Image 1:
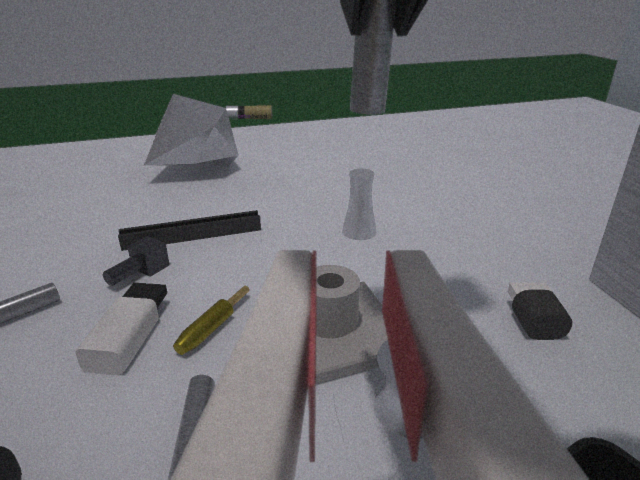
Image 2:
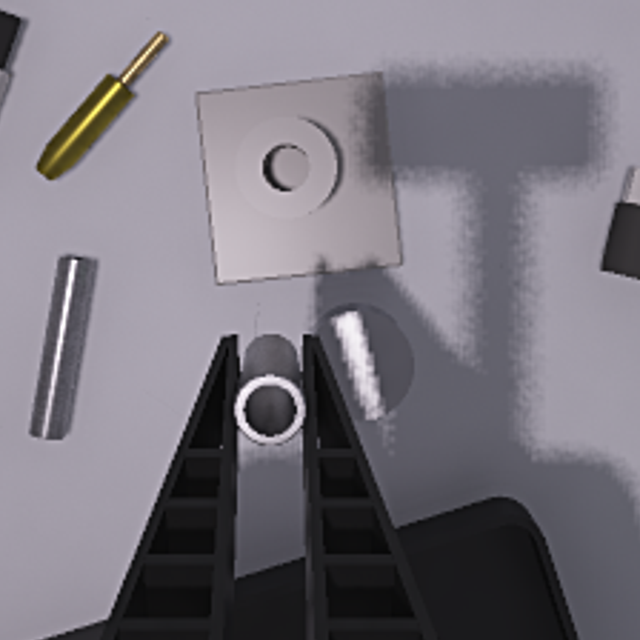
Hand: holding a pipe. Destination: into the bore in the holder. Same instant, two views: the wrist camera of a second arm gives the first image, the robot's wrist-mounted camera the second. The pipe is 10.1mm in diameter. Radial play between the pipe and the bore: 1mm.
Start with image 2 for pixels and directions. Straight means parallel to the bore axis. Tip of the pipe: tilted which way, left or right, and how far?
3° to the left
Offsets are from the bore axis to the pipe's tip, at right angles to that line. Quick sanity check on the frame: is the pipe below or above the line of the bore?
Below
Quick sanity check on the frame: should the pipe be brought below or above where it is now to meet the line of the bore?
Above
